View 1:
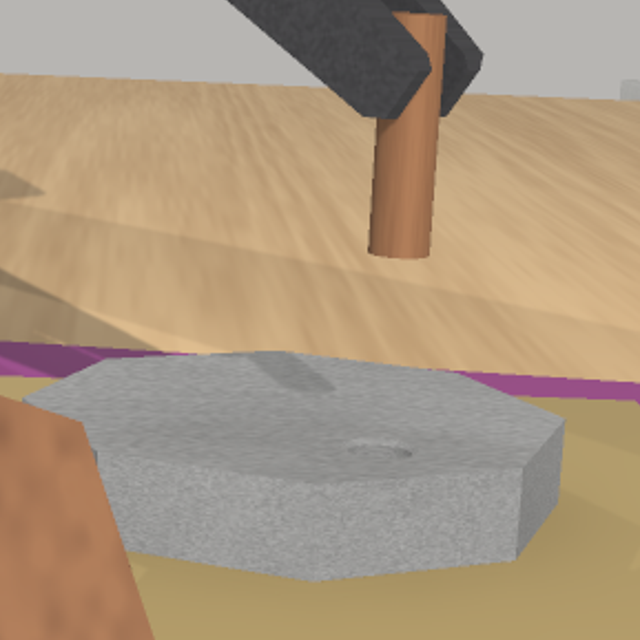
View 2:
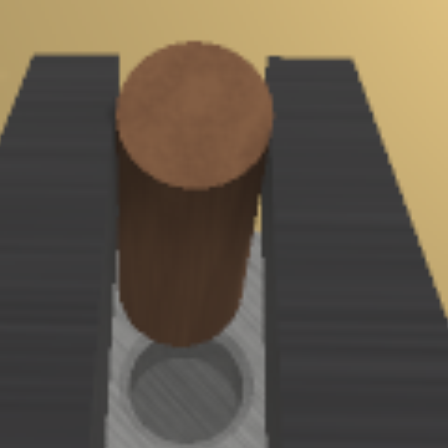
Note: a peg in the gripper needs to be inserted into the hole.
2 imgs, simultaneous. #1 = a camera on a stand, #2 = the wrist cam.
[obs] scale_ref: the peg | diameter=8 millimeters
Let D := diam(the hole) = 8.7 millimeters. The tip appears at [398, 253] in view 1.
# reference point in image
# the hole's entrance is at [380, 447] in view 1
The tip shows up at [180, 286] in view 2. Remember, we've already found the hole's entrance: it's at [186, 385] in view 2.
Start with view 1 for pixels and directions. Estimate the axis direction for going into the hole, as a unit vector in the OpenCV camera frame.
[-0.05, 0.98, 0.21]

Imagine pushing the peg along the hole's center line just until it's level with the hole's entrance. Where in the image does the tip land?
[385, 446]

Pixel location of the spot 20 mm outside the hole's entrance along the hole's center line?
[390, 299]

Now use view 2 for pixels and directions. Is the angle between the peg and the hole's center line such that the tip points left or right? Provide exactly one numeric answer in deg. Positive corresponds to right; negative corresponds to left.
0

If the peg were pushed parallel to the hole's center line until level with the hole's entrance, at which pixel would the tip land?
[172, 384]

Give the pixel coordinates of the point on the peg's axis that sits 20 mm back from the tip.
[189, 184]

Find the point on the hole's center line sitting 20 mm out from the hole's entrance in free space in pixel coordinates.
[194, 312]

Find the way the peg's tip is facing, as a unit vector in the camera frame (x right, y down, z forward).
[0.01, 0.30, 0.96]

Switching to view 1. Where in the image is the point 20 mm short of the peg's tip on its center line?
[409, 99]

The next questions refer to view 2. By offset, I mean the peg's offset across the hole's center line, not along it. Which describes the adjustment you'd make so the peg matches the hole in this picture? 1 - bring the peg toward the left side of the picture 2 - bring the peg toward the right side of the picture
2

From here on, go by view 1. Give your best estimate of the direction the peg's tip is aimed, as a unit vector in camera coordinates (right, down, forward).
[-0.05, 0.98, 0.21]

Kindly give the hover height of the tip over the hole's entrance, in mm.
26.0
